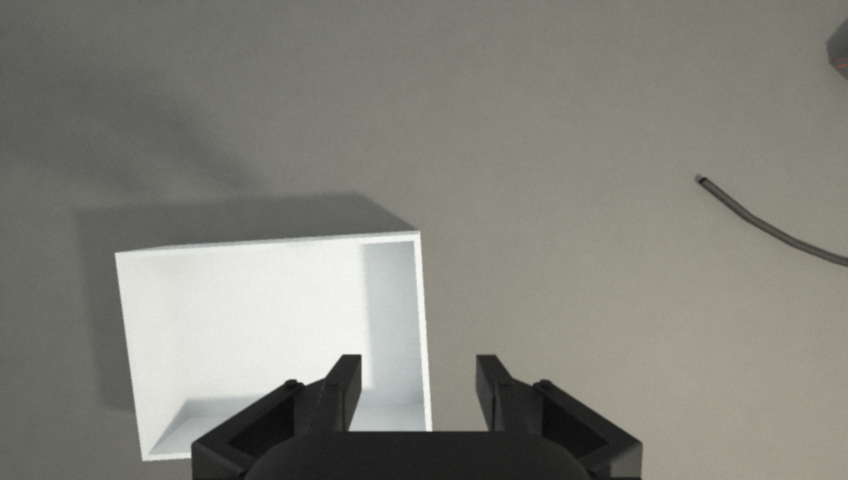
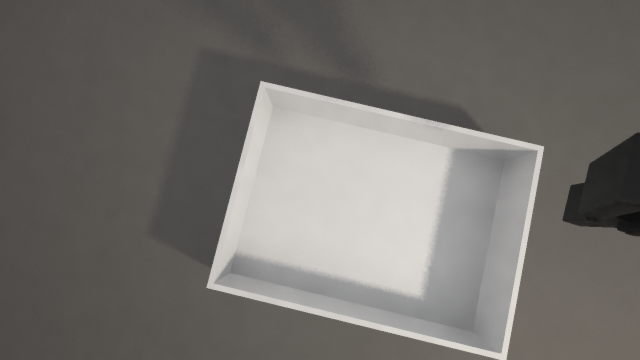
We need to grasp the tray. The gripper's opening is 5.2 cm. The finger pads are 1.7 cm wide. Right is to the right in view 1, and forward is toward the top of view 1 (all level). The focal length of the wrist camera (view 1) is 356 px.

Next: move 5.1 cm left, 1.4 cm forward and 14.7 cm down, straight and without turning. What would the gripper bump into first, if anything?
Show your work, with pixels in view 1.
Path of the gripper's tip: (419, 372) to (360, 280)
Height above the table: 14.3 cm to -0.3 cm
After 9.9 cm, a finger hits the tray at (417, 290).
Answer: The tray
